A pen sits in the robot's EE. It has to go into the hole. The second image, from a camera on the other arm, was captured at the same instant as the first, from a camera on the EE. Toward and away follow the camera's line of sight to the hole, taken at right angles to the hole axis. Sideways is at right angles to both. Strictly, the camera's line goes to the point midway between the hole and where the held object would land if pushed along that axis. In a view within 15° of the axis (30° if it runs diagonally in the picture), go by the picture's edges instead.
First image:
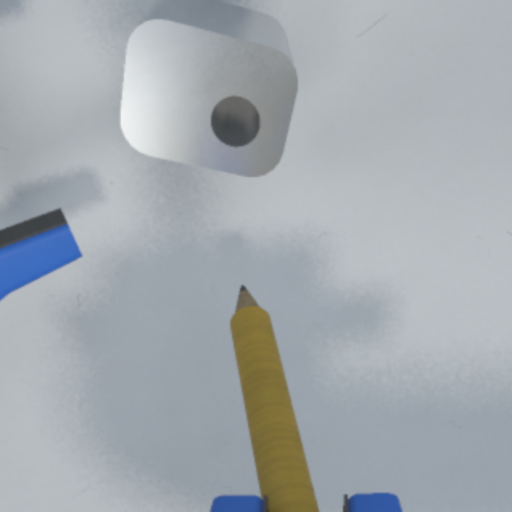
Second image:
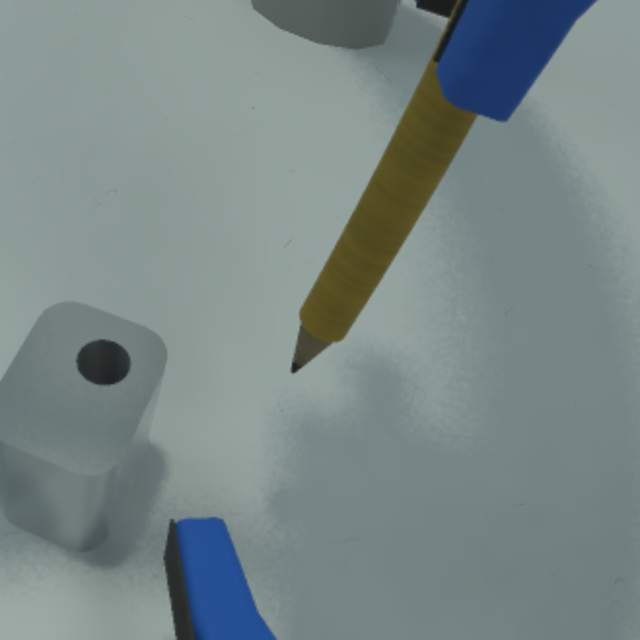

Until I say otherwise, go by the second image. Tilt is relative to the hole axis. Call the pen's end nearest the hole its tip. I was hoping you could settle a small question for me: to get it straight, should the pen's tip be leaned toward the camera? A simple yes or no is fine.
No
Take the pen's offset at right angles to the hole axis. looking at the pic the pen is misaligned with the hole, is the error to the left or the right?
to the right
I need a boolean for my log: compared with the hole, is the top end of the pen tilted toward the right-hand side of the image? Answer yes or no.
yes
